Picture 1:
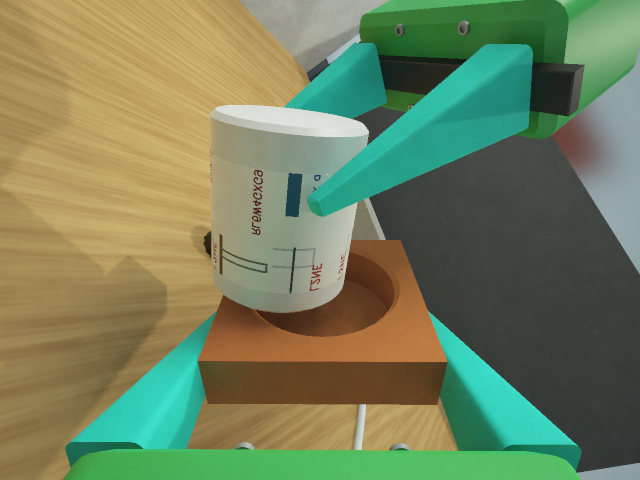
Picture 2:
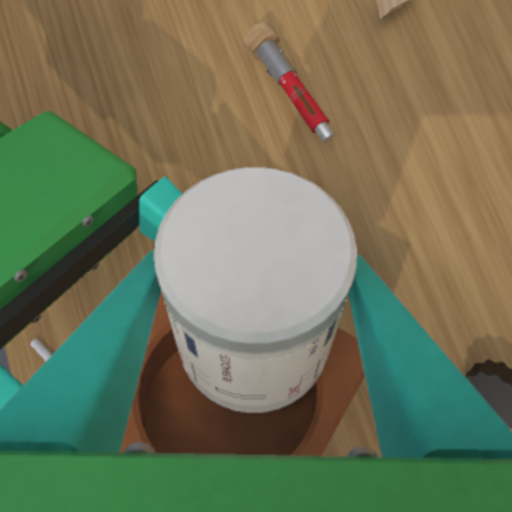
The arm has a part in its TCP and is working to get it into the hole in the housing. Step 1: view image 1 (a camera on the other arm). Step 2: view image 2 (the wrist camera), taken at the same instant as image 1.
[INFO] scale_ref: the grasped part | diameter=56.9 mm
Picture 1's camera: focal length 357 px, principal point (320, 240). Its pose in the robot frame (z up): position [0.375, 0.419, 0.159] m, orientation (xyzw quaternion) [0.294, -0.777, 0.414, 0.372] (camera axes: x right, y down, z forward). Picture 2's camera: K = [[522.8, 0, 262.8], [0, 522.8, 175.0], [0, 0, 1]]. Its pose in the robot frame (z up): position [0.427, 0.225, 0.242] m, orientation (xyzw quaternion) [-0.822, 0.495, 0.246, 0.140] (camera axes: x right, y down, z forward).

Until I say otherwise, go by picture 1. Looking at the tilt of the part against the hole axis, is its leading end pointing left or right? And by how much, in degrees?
left, 7.0 degrees

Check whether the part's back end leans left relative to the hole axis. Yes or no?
no

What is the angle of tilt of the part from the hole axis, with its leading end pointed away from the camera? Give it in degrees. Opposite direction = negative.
-3.8

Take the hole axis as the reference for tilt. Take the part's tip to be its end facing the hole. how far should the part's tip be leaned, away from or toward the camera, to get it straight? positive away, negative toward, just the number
+3.8°
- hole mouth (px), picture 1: (322, 281)
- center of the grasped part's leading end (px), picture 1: (279, 276)
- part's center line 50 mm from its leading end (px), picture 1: (287, 164)
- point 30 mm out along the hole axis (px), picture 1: (322, 221)
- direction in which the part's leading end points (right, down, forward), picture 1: [-0.11, 0.90, 0.42]
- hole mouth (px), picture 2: (228, 381)
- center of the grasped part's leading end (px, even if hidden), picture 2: (254, 334)
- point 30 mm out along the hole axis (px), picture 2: (226, 339)
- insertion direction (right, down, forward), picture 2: [-0.02, 0.73, 0.69]
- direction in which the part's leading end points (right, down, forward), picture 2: [-0.02, 0.62, 0.78]
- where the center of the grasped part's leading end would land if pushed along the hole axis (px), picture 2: (254, 340)
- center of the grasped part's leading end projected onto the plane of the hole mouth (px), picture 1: (279, 283)

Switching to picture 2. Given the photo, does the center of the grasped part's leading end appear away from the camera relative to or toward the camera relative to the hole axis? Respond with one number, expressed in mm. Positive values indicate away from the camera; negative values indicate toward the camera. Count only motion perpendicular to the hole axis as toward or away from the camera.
+16.3

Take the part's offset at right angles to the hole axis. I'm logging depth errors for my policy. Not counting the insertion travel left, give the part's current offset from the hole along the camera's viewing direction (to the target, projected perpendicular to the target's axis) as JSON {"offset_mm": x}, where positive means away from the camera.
{"offset_mm": 16.3}
